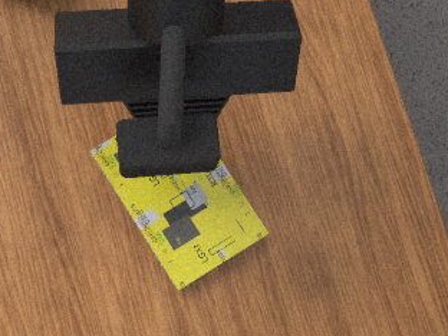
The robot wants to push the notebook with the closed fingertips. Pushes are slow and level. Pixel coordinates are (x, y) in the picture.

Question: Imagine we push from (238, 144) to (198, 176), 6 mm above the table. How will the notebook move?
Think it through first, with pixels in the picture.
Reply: In the picture, it goes mostly left.
The center of mass is at (178, 192).
The push's line passes through the center of mass.
Pushing left, through the center of mass, slides it with almost no turn.
Answer: It slides along with almost no turn.
